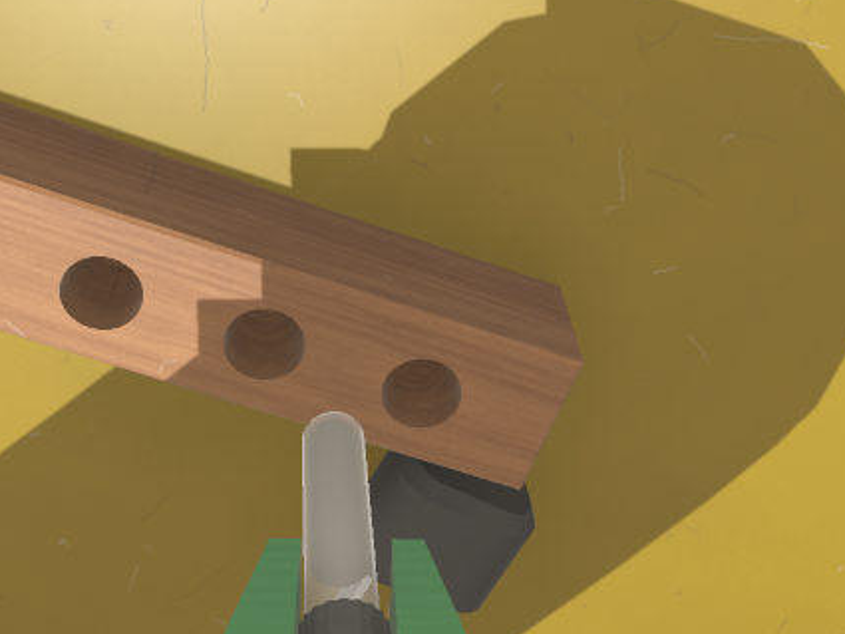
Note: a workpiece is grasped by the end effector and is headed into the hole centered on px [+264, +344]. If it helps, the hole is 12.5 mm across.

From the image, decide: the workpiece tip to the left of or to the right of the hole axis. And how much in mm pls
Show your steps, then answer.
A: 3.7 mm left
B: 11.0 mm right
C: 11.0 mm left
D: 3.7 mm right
Tip at [333, 434], hole at [264, 344]
Gap along the axis ≈ 15.5 mm
Pushed straight in, it lands at [335, 371]
Its miss has a component of 72.7 px right
Scale that way ≈ 6.58 px/mm
Offset = 72.7 / 6.58 = 11.0 mm
Final answer: B
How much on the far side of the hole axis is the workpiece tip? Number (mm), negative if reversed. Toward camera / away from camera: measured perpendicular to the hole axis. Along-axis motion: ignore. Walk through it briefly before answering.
Tip at [333, 434], hole at [264, 344]
Gap along the axis ≈ 15.5 mm
Pushed straight in, it lands at [335, 371]
Its miss has a component of 21.4 px to the far side
Scale that way ≈ 5.66 px/mm
Offset = 21.4 / 5.66 = 3.8 mm
Final answer: +3.8
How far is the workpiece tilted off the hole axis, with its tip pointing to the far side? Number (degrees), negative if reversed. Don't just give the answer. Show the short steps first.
If it were straight, the workpiece would be seen about 37° from end-on
It's seen about 38° from end-on
Its back end leans 38 - 37 = 1° to the far side, so its tip points to the near side
Final answer: -1
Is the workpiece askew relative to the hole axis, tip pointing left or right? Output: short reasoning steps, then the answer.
Tip at [333, 434]
30 mm back along its center line: [341, 600]
If it were straight, that would be at [327, 596]
The difference has a component of 14.4 px right
At about 8.54 px/mm, that's 14.4 / 8.54 = 1.7 mm
Its back end leans asin(1.7 / 30) = 3° that way, so its tip points left
Final answer: Left
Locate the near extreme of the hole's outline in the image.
[266, 308]
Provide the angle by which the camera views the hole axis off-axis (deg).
33
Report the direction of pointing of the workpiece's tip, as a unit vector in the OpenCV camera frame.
[-0.07, -0.35, 0.93]
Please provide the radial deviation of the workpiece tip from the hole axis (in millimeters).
11.7
